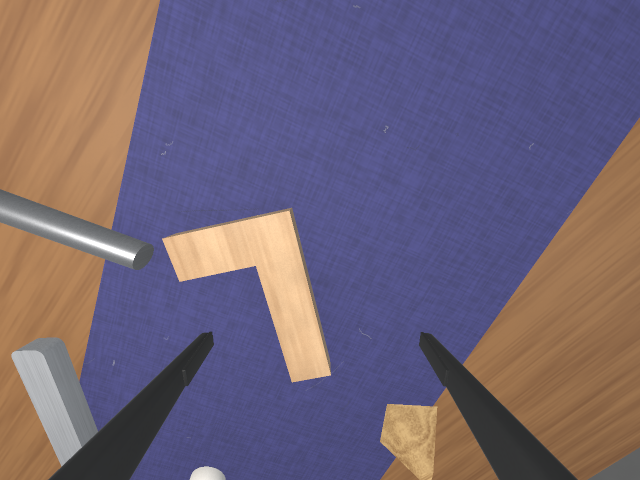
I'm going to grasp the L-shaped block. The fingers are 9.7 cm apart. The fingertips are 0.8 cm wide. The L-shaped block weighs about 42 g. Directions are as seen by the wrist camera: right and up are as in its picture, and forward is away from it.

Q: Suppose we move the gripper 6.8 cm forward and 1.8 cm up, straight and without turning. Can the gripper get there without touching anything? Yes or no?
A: No

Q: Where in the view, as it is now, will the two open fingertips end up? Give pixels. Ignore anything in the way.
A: (253, 276) and (381, 276)

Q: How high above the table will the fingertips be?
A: -1.4 cm

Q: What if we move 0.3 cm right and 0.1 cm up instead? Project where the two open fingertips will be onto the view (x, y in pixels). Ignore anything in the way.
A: (220, 335) and (426, 336)

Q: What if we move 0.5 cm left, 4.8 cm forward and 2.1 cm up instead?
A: (238, 277) and (382, 278)

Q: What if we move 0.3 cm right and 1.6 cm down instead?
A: (220, 371) and (426, 371)
